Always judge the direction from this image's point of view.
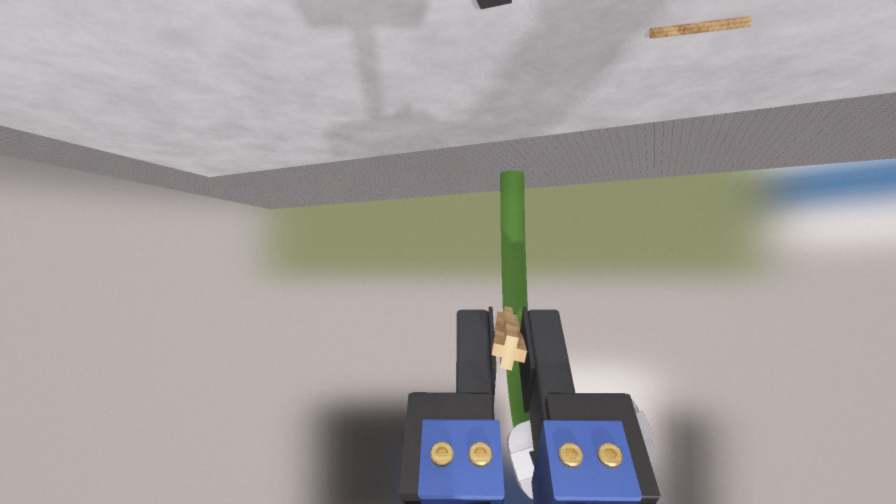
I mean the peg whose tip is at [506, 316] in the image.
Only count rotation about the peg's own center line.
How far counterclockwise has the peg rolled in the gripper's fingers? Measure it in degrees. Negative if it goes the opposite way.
-12
